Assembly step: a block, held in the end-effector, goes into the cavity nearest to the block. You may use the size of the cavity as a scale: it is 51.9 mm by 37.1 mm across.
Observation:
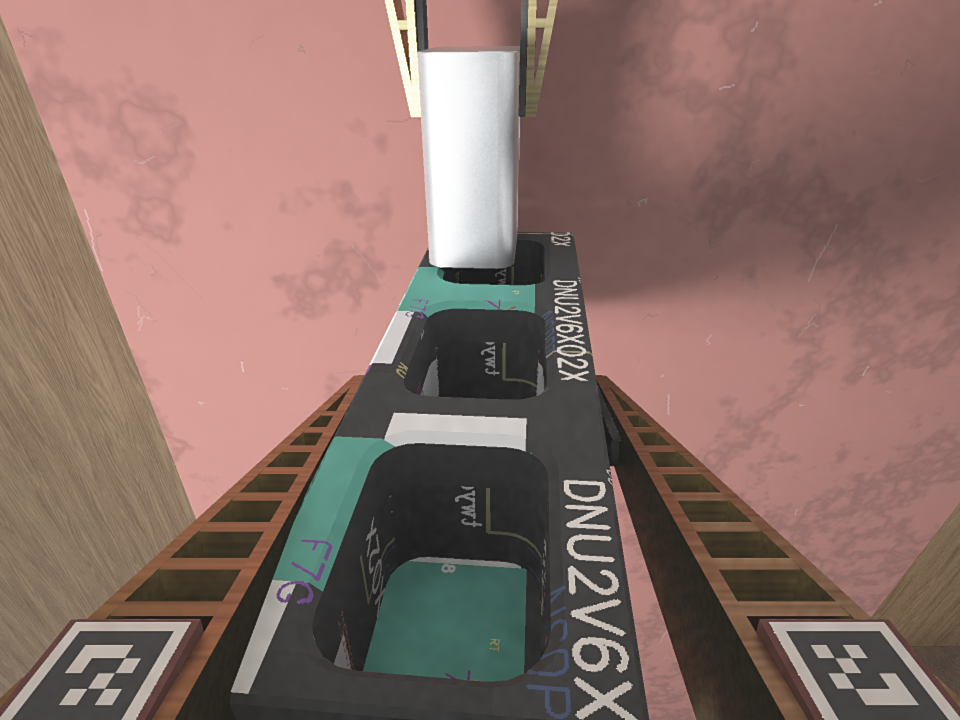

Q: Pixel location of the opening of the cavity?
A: (496,256)
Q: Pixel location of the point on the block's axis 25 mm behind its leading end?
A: (475,182)
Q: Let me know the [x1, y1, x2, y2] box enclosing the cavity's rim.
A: [438, 234, 545, 283]
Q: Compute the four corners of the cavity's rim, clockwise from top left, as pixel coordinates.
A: (457,234), (544,235), (545,283), (438,281)
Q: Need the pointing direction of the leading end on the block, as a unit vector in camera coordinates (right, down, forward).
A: [0.01, 0.86, 0.51]
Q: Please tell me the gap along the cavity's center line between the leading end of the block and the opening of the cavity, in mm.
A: 1.8
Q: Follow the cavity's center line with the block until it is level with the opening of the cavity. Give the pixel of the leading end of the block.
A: (476,251)
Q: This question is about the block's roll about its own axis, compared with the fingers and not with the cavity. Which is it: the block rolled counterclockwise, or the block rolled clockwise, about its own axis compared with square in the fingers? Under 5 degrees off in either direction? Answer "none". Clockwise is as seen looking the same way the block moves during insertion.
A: none
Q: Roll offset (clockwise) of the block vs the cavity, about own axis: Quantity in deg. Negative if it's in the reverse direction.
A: 0
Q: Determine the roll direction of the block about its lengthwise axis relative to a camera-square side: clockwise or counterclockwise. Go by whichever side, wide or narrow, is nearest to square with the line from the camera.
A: Clockwise
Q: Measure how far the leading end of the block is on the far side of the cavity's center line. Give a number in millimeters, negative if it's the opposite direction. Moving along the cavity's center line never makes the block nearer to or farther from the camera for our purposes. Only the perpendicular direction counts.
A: 5.9
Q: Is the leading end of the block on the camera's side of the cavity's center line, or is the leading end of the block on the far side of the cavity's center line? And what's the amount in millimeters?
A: 5.9 mm to the far side
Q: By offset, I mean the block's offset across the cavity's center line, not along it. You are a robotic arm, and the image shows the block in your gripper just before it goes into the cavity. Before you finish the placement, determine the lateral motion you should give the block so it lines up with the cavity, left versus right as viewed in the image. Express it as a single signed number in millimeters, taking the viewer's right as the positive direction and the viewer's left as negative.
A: +7.9 mm
